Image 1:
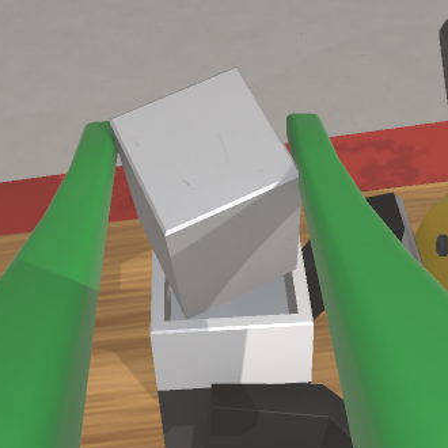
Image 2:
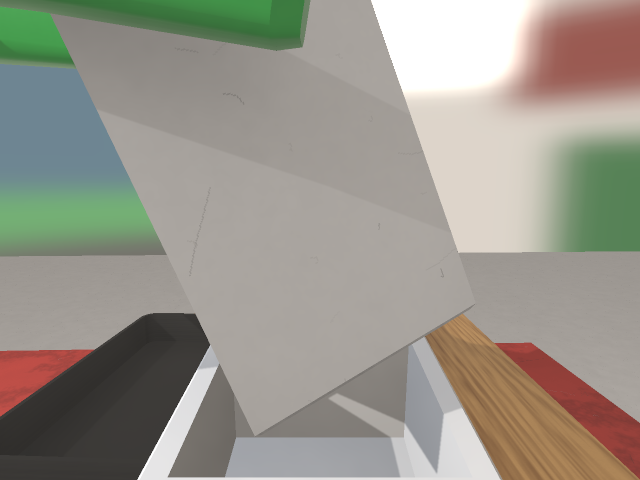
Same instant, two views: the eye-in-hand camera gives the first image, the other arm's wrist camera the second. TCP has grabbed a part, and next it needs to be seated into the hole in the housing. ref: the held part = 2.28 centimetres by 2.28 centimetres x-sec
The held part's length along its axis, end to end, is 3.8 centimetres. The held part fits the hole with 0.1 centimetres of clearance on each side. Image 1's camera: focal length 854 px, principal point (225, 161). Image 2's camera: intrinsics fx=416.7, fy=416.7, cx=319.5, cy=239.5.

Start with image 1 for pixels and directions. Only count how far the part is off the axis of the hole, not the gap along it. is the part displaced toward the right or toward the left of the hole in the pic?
toward the left
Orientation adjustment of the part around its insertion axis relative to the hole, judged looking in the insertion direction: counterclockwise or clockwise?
clockwise
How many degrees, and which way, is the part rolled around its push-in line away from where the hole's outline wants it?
22° counterclockwise.
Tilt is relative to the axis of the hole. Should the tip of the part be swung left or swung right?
It should be swung left.
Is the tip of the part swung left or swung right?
It's swung right.
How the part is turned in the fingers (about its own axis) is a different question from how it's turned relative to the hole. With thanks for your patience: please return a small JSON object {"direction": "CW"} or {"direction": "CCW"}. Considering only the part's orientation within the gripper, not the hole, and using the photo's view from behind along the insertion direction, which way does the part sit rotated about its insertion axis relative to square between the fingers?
{"direction": "CCW"}
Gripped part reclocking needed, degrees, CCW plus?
-23°
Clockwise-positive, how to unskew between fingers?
+23°
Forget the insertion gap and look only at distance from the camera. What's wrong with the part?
Too far from the camera.
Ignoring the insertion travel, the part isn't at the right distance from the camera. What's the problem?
It's too far from the camera.
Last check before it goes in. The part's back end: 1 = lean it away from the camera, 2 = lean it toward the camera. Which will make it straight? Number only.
1
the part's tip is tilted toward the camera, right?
no
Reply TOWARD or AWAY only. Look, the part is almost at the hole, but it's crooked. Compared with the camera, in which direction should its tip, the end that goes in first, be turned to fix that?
TOWARD
